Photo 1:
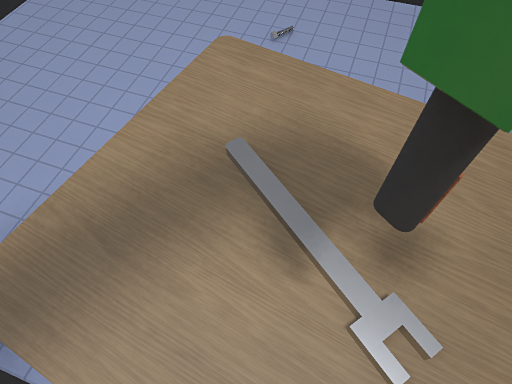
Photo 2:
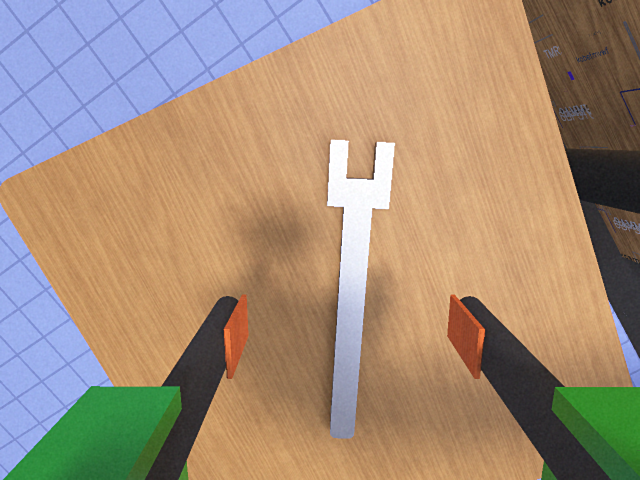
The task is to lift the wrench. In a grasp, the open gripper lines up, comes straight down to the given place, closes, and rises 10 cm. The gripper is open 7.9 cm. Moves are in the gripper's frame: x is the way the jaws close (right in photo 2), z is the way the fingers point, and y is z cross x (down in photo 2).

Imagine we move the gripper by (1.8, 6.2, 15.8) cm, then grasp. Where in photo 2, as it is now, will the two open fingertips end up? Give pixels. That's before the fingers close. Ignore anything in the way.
(308, 305) and (406, 305)

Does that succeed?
Yes.

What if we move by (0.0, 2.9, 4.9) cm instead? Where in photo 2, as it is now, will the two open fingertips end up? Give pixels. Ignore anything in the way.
(266, 327) and (416, 327)

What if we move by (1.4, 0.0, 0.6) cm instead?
(284, 309) and (478, 309)

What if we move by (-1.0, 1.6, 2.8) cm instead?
(238, 321) and (407, 321)

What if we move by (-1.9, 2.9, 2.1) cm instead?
(217, 355) and (388, 355)

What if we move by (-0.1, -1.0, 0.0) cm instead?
(244, 292) and (448, 292)

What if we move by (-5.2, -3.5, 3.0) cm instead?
(139, 214) and (316, 214)

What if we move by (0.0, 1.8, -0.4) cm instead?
(248, 361) and (447, 361)

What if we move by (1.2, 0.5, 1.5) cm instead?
(282, 311) and (465, 311)
